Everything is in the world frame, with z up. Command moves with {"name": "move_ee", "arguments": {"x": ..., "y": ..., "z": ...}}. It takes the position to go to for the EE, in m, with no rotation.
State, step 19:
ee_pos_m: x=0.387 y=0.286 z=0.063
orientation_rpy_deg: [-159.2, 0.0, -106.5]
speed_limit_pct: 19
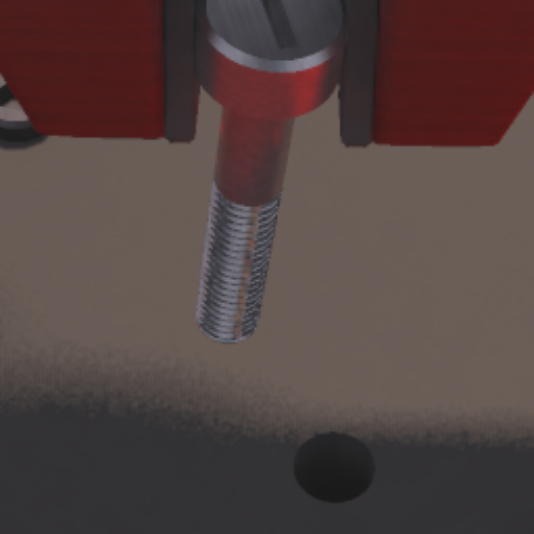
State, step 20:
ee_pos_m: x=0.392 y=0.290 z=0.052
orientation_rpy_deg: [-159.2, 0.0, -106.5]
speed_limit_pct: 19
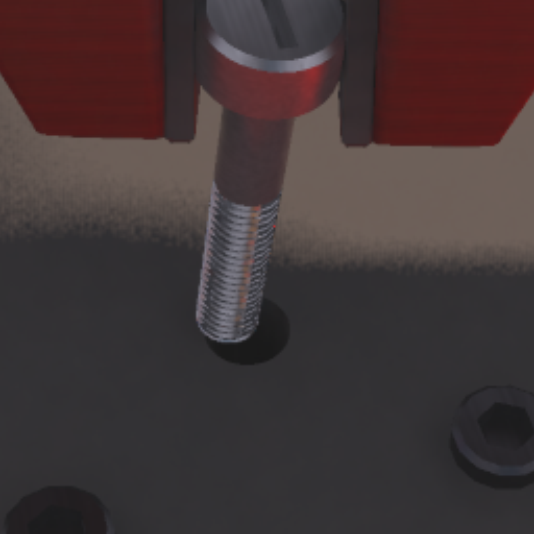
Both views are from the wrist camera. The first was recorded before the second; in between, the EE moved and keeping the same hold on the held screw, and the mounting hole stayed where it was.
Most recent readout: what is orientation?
[-159.2, 0.0, -106.5]
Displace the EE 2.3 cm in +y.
{"name": "move_ee", "arguments": {"x": 0.392, "y": 0.313, "z": 0.052}}
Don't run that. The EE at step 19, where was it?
x=0.387 y=0.286 z=0.063
